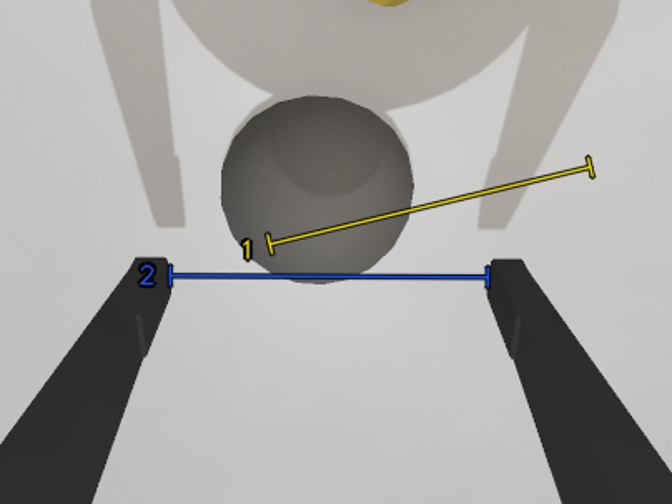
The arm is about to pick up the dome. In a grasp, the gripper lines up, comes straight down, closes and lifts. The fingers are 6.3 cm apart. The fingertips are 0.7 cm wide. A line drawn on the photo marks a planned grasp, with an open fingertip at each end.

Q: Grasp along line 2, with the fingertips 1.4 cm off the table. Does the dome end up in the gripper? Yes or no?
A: No
